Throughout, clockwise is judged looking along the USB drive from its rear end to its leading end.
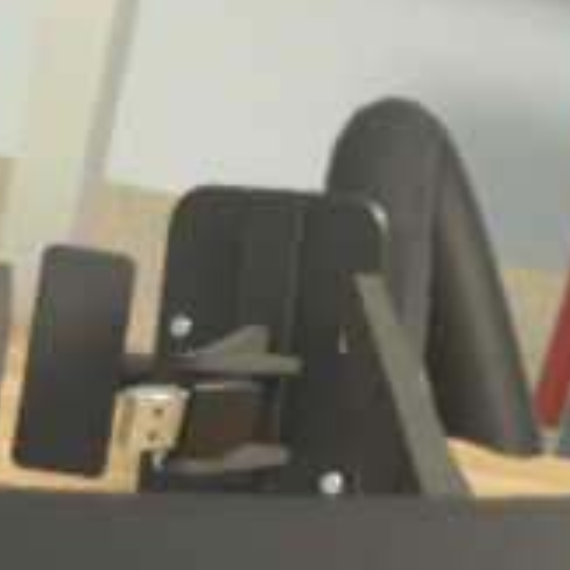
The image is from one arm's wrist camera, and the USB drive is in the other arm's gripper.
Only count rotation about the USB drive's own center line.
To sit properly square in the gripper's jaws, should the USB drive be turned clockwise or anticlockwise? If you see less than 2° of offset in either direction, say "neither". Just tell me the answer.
Clockwise
